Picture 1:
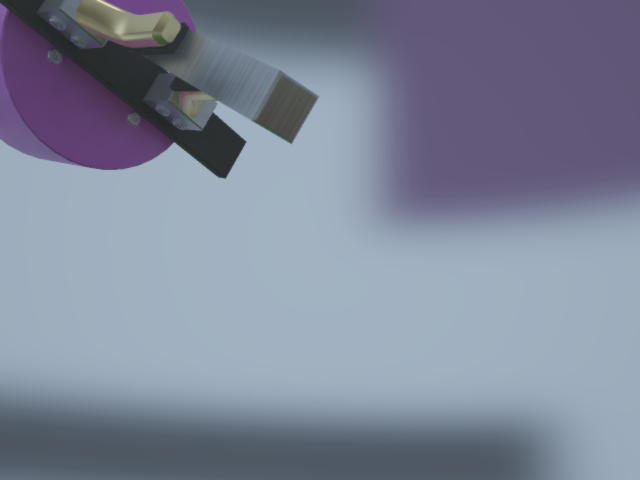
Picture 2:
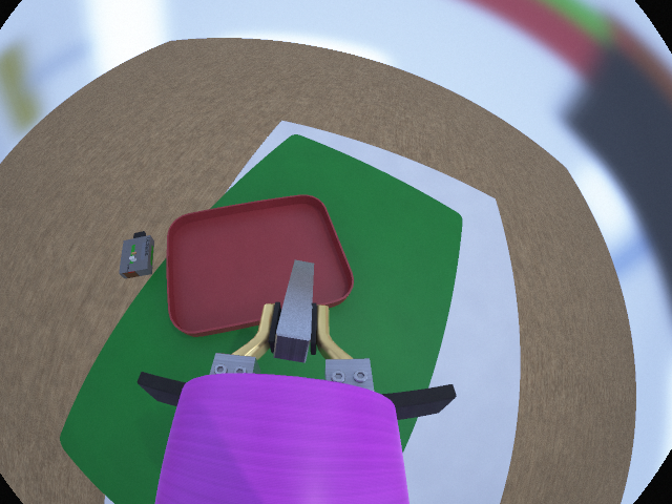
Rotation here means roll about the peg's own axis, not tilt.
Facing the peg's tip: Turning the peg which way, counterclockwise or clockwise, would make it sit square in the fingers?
clockwise

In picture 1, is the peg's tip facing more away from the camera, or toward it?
toward

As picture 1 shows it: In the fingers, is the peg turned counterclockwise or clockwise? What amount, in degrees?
10.6 degrees counterclockwise

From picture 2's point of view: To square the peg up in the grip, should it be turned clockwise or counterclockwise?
counterclockwise

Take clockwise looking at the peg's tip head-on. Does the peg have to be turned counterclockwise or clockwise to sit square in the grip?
clockwise
